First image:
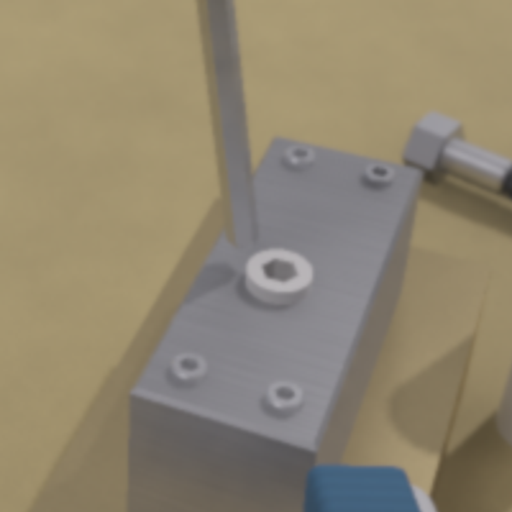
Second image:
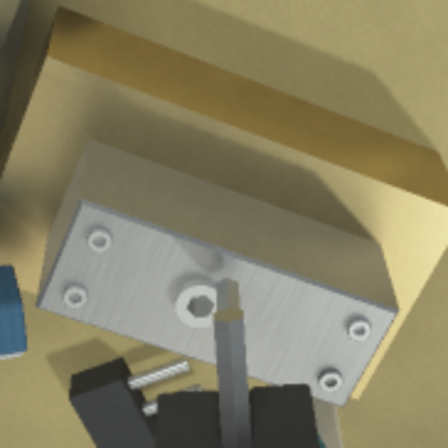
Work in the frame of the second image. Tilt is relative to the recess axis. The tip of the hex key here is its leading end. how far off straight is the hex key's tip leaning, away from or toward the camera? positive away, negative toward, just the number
+9.0°
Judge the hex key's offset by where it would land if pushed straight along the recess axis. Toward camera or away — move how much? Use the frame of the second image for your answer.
4 mm away from the camera.
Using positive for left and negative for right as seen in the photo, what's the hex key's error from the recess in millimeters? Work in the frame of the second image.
-5 mm
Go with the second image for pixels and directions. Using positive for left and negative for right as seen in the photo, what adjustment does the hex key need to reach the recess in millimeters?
+5 mm
